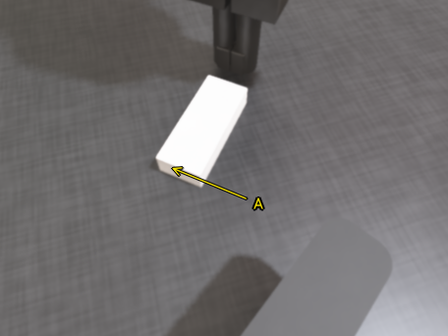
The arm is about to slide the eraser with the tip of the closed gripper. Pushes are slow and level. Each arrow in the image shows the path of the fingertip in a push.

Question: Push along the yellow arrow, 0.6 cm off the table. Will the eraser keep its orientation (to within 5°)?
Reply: No
